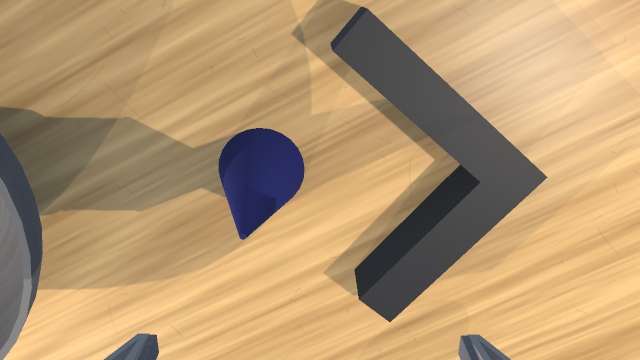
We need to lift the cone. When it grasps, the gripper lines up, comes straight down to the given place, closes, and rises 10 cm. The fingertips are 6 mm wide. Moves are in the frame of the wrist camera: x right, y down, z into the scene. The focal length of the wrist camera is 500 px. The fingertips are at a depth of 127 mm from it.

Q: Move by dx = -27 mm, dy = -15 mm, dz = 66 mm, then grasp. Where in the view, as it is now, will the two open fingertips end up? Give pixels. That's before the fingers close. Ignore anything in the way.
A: (143, 247) and (341, 248)

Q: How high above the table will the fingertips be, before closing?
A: 53 mm

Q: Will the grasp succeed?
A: No.

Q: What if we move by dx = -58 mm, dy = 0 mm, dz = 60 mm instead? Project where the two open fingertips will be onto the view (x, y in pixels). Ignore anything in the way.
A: (55, 290) and (260, 291)
